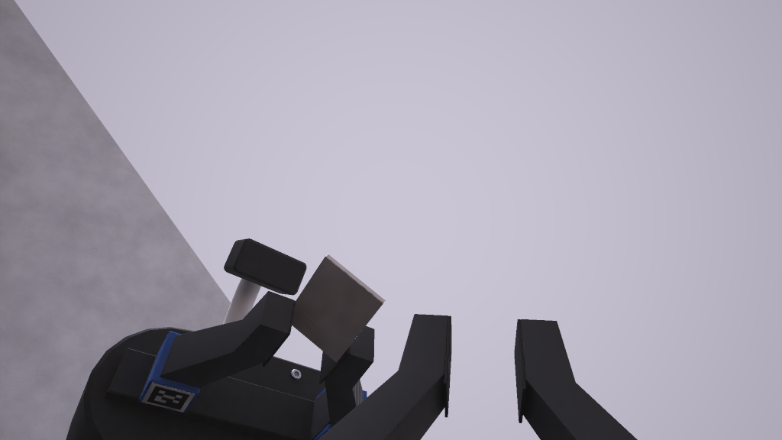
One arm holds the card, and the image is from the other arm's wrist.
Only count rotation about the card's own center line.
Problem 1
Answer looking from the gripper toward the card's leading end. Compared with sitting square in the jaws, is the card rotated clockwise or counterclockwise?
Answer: counterclockwise

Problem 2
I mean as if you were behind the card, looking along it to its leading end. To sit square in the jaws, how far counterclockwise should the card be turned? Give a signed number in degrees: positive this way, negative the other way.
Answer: -29

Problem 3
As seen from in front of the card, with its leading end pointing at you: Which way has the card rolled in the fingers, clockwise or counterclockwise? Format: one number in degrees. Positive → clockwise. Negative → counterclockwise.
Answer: 29
